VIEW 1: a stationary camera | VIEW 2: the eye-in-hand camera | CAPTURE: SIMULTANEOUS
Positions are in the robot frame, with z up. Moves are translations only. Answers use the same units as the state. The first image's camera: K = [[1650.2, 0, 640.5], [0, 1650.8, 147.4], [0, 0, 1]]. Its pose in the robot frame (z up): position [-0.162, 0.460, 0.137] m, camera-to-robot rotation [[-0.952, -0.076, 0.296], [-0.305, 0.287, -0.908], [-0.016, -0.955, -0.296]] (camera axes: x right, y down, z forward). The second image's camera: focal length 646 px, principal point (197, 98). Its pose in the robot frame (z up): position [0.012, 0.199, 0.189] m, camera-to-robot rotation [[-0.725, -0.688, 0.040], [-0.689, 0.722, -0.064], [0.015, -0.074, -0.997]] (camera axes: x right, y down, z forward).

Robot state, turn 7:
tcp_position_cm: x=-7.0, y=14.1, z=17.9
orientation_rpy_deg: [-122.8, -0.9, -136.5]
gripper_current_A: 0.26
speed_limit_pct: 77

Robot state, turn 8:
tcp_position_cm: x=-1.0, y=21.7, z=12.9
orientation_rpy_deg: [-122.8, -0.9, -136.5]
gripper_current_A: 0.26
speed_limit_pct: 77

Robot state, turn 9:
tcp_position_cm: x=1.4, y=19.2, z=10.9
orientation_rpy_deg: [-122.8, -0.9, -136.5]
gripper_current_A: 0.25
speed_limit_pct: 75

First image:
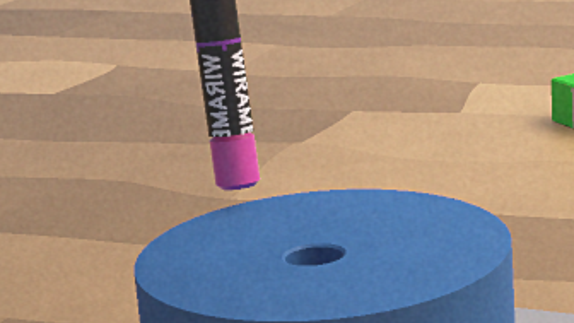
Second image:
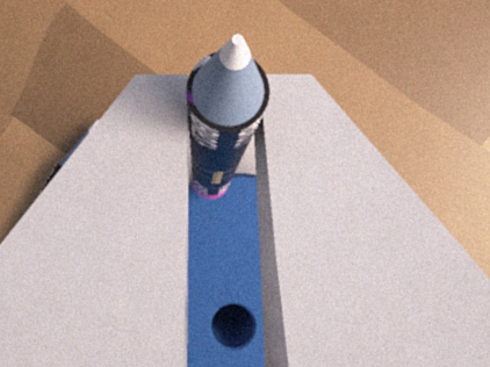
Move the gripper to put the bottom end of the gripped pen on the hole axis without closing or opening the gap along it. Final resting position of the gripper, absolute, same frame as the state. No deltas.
x=-1.3, y=21.3, z=10.9

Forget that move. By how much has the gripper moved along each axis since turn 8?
x=2.4, y=-2.5, z=-2.0

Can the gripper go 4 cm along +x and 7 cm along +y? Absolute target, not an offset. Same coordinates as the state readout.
x=5.4, y=26.2, z=10.9

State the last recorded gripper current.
0.25 A
